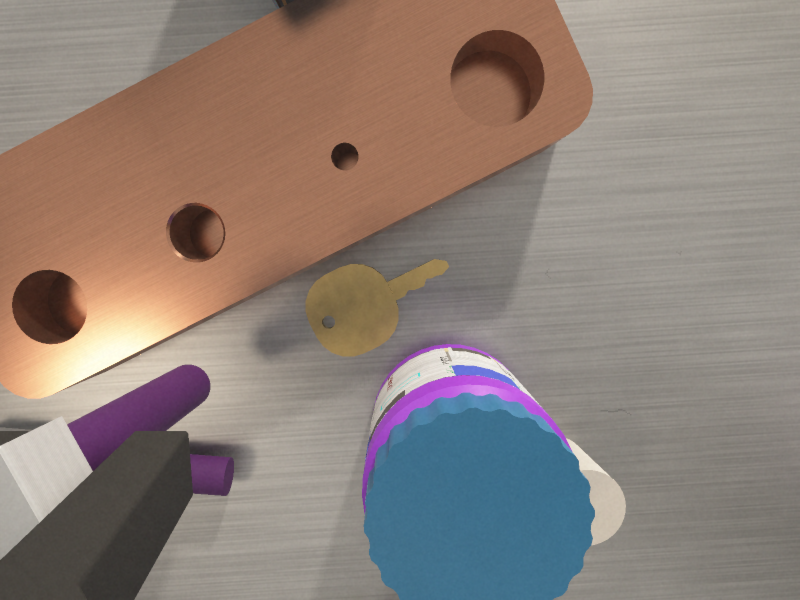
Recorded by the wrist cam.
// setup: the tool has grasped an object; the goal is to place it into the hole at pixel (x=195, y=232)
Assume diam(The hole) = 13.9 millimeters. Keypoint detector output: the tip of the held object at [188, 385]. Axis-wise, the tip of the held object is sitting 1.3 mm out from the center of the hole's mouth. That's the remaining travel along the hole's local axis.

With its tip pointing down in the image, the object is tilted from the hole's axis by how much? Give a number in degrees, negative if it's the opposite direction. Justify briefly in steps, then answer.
Tip at [188, 385]
50 mm back along its center line: [89, 449]
If it were straight, that would be at [87, 452]
The difference has a component of 3.1 px up in the image
At about 5.62 px/mm, that's 3.1 / 5.62 = 0.6 mm
Its tail end leans asin(0.6 / 50) = 1° that way, so its tip points down in the image
So: 1

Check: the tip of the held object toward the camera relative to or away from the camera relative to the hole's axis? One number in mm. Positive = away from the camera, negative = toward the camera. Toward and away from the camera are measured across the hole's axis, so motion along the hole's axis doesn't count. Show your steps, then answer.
Tip at [188, 385], hole at [195, 232]
Gap along the axis ≈ 1.3 mm
Pushed straight in, it lands at [190, 384]
Its miss has a component of 53.9 px away from the camera
Scale that way ≈ 3.81 px/mm
Offset = 53.9 / 3.81 = 14.1 mm
So: 14.1

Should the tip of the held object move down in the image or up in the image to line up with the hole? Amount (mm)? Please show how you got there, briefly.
Tip at [188, 385], hole at [195, 232]
Gap along the axis ≈ 1.3 mm
Pushed straight in, it lands at [190, 384]
Its miss has a component of 143.8 px down in the image
Scale that way ≈ 3.86 px/mm
Offset = 143.8 / 3.86 = 37.3 mm
So: 37.3 mm up

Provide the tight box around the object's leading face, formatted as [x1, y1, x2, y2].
[167, 364, 210, 407]
